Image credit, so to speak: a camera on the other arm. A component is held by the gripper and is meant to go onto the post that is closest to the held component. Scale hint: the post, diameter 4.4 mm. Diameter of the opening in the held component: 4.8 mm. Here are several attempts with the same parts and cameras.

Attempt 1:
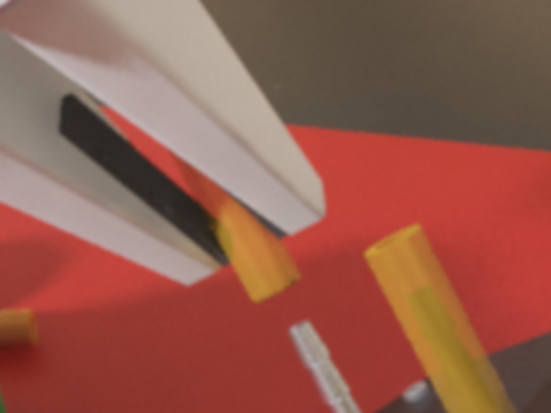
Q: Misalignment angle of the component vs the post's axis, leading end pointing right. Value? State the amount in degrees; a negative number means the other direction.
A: 0.0

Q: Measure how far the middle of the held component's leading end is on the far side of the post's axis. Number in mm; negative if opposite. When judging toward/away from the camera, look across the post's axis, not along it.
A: 0.0

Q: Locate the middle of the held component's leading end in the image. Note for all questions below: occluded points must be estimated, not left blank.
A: [277, 289]

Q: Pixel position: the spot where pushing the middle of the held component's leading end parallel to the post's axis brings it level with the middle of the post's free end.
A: [297, 325]

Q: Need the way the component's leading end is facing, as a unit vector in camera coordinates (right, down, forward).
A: [0.46, 0.86, 0.21]

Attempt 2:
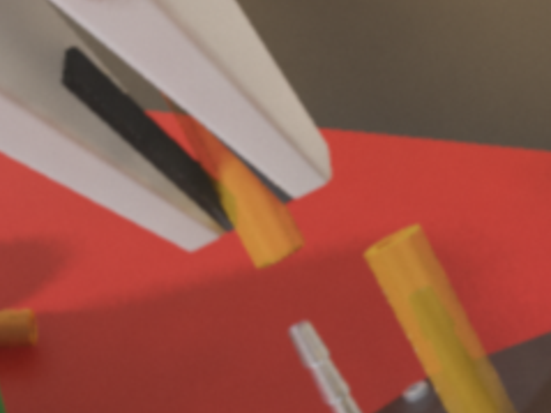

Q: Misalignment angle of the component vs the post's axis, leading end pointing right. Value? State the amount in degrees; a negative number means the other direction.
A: -0.6

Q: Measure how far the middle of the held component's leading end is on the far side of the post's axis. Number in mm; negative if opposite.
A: -1.1

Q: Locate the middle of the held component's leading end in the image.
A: [282, 256]

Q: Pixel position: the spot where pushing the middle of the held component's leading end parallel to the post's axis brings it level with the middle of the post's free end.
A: [315, 317]

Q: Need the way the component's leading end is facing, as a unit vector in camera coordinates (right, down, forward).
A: [0.45, 0.87, 0.21]

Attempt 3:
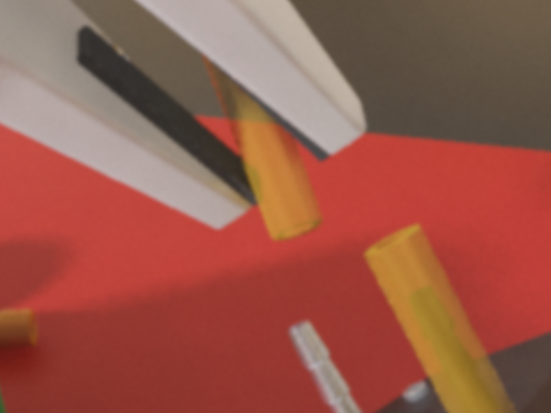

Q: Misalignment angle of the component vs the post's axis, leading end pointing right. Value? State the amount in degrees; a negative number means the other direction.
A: -8.0

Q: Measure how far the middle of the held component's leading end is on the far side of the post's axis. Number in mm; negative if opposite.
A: 0.0

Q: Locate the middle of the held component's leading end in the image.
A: [298, 230]

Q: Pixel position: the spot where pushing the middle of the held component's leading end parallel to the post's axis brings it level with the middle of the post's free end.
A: [338, 303]

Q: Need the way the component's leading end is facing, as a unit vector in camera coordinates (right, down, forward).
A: [0.32, 0.89, 0.32]
